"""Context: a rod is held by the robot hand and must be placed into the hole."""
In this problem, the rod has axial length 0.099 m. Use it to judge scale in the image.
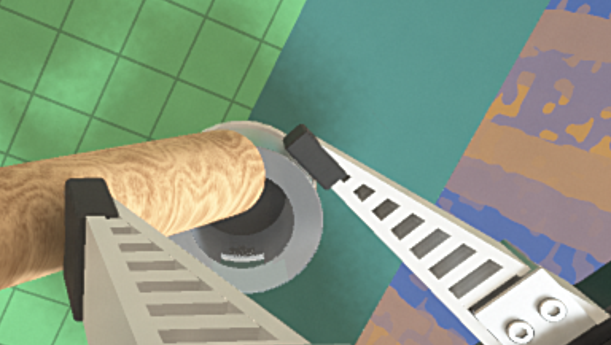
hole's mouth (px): [241, 220]
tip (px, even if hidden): [226, 171]
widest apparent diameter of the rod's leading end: 73 px
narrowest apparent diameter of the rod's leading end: 65 px
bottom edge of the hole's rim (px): [238, 268]
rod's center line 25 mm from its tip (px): [168, 186]
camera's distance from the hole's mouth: 21.1 cm

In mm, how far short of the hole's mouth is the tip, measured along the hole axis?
Can't tell exactly when looking along the axis: about 0 to 13 mm. A side view would settle it.
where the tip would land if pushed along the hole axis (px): [227, 167]
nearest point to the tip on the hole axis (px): [241, 225]

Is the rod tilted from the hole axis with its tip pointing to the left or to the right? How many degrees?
28° right

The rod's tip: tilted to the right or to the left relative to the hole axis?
right

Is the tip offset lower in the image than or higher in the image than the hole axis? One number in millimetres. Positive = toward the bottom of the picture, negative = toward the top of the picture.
-12.4

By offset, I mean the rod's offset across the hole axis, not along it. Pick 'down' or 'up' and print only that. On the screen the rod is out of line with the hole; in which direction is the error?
up

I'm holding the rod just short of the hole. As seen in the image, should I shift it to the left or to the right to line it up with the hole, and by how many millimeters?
To the right, 3.8 mm
